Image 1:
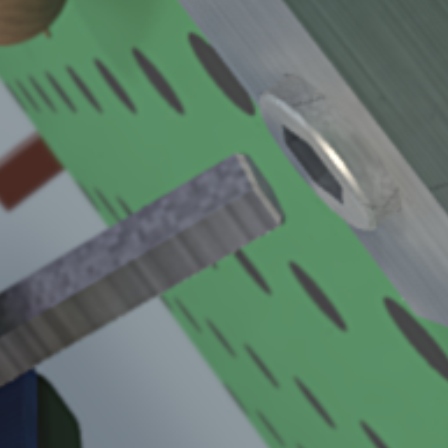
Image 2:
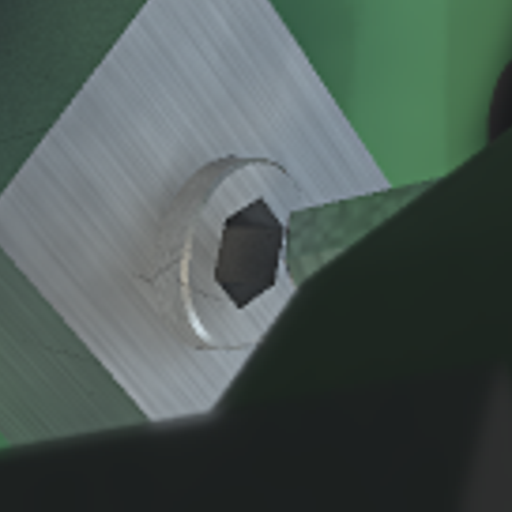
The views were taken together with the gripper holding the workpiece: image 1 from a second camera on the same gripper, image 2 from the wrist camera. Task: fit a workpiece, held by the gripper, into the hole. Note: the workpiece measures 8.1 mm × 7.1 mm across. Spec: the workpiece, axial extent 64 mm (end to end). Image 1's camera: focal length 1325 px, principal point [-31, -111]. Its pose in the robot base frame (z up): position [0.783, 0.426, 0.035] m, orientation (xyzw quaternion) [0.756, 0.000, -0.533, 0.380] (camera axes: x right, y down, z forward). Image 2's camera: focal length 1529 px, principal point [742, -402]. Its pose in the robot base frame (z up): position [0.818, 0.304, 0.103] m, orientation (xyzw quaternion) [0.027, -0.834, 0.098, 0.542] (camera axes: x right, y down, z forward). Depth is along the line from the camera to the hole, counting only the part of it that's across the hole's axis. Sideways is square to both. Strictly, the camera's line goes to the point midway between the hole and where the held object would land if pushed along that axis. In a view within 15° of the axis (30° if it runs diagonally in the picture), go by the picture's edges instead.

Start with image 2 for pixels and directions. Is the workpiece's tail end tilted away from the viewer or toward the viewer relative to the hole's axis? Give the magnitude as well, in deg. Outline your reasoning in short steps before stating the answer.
If it were straight, the workpiece would be seen about 51° from end-on
It's seen about 66° from end-on
Its tail end leans 66 - 51 = 15° away from the viewer, so its leading end points toward the viewer
Final answer: Away, 15°

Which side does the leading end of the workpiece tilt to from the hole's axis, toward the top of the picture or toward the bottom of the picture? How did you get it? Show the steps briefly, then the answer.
Leading end at [301, 255]
10 mm back along its center line: [416, 229]
If it were straight, that would be at [401, 259]
The difference has a component of 31.5 px toward the top of the picture
At about 13.48 px/mm, that's 31.5 / 13.48 = 2.3 mm
Its tail end leans asin(2.3 / 10) = 13° that way, so its leading end points toward the bottom of the picture
Final answer: Down

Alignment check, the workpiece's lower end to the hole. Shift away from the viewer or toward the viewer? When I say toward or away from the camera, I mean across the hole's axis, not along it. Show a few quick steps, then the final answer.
Image 2: leading end at [301, 255], hole at [250, 252]
Image 1: leading end at [264, 185], hole at [312, 164]
Let g be the gap along the axis, d the offset away from image 2's camera, and s the offset downward in image 2
s ≈ 0.1 mm
In image 2 it looks 4.1 mm out along the axis: 0.75 g + 0.66 d = 4.1
In image 1 it looks -1.0 mm across the axis (down is positive): -0.92 d - 0.38 s = -1.0
Solving: g = 4.5 mm, d = 1.0 mm
Final answer: Toward

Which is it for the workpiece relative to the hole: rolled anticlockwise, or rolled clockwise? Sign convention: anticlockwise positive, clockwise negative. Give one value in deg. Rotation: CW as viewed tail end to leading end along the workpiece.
-17
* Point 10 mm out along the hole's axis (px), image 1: [224, 233]
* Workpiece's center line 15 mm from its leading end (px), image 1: [122, 268]
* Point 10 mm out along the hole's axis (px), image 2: [347, 256]
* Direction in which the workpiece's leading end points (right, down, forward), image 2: [-0.96, 0.25, 0.08]
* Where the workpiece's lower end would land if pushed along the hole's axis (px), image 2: [259, 253]
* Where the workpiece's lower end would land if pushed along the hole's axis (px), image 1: [303, 155]
